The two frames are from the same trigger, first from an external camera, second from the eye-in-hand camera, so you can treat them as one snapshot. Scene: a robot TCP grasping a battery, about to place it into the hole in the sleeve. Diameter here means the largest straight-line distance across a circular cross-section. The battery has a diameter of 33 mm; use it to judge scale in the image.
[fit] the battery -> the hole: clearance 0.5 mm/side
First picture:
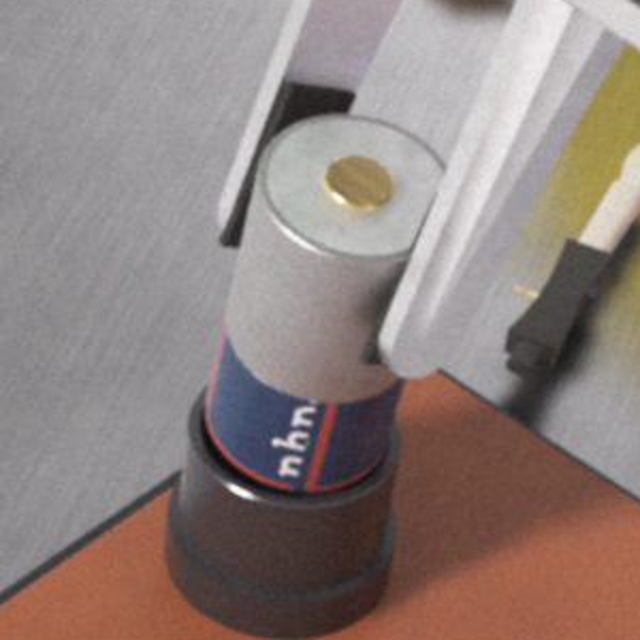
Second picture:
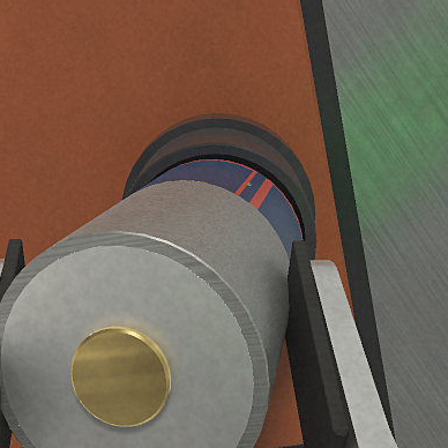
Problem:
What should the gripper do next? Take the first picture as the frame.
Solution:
Tilt the battery's tail end 4° to the left and 8° further from the camera, pivoting on its tip. Then guide it straight in.
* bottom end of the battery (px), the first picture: x=297, y=417
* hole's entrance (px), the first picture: x=294, y=430
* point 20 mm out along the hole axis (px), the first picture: x=306, y=347
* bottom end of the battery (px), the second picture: x=213, y=246
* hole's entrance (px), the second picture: x=215, y=241
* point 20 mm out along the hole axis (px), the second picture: x=212, y=274
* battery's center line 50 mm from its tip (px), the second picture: x=146, y=340
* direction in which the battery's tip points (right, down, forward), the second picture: [0.26, -0.15, 0.96]
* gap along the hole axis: 3 mm
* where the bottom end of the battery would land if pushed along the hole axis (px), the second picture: x=214, y=241
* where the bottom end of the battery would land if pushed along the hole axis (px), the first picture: x=295, y=431
